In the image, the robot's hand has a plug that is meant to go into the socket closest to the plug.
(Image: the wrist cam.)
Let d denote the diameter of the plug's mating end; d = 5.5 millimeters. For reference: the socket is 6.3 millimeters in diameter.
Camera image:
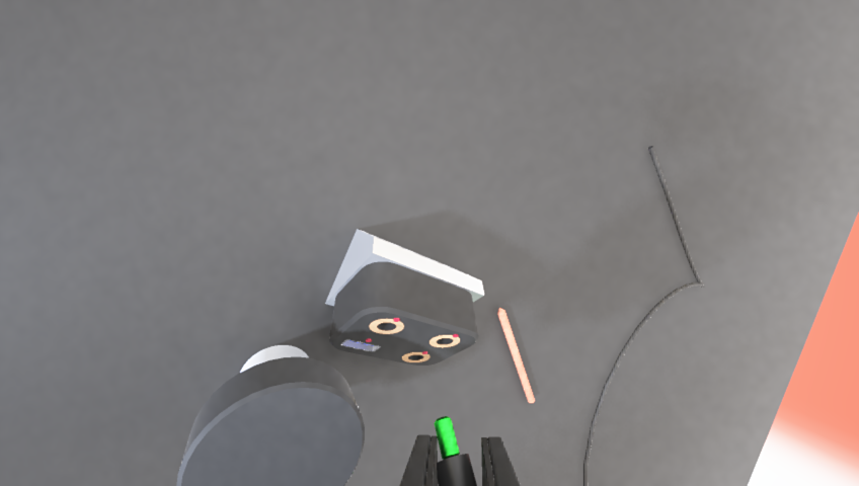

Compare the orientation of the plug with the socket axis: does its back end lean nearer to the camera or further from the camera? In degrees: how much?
0°
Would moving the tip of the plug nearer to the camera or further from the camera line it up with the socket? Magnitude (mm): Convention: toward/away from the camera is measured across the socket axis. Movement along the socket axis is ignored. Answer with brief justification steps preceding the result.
Tip at [441, 418], socket at [444, 341]
Gap along the axis ≈ 24.0 mm
Pushed straight in, it lands at [436, 344]
Its miss has a component of 2.7 px further from the camera
Scale that way ≈ 1.09 px/mm
Offset = 2.7 / 1.09 = 2.5 mm
Final answer: 2.5 mm nearer
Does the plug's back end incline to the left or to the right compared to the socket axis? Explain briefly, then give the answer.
Tip at [441, 418]
10 mm back along its center line: [450, 455]
If it were straight, that would be at [444, 456]
The difference has a component of 6.1 px to the right
At about 3.38 px/mm, that's 6.1 / 3.38 = 1.8 mm
Its back end leans asin(1.8 / 10) = 10° that way, so its tip points to the left
Final answer: right
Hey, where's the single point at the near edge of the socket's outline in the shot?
[444, 337]
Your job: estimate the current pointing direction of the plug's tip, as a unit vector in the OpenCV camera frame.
[-0.23, -0.73, 0.64]
